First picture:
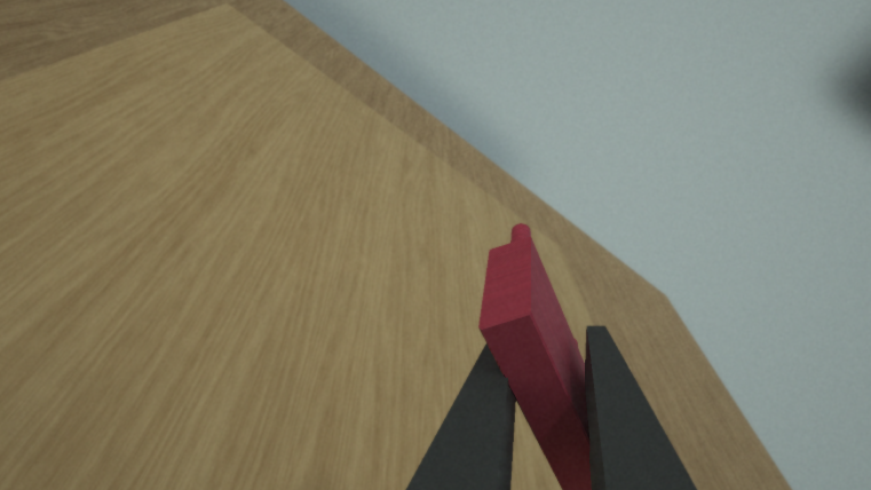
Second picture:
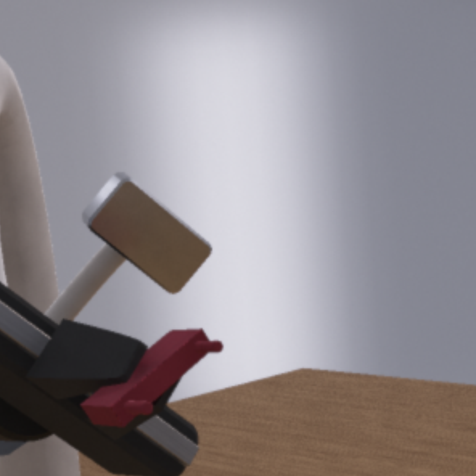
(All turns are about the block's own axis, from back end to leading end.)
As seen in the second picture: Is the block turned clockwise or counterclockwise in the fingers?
clockwise
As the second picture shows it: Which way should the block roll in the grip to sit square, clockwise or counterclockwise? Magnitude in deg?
19.1 deg counterclockwise
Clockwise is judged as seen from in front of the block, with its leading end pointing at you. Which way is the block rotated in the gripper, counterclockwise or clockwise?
clockwise
